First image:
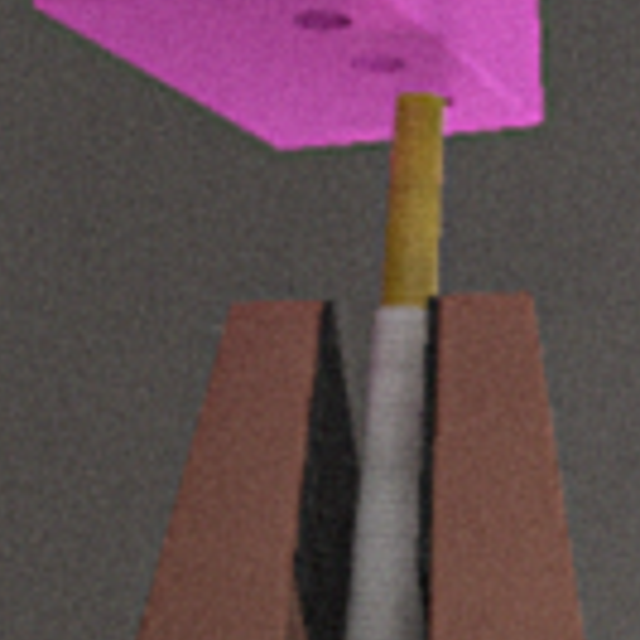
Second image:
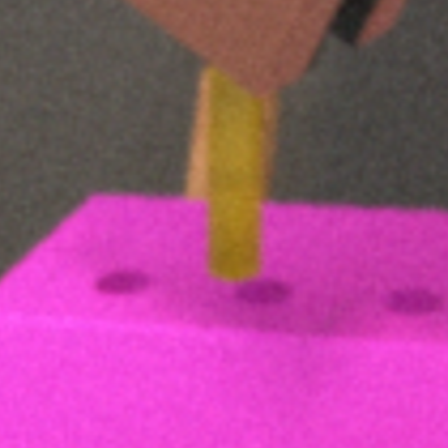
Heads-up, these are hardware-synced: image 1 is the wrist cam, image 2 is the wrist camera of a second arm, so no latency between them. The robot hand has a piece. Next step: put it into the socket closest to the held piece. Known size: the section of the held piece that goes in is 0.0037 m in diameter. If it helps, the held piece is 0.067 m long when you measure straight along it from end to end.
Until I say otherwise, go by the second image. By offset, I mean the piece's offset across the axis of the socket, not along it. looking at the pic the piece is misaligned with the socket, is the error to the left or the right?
to the left
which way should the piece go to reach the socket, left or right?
right
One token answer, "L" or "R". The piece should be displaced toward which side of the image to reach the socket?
R
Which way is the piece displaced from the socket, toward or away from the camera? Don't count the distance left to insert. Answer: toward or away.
toward
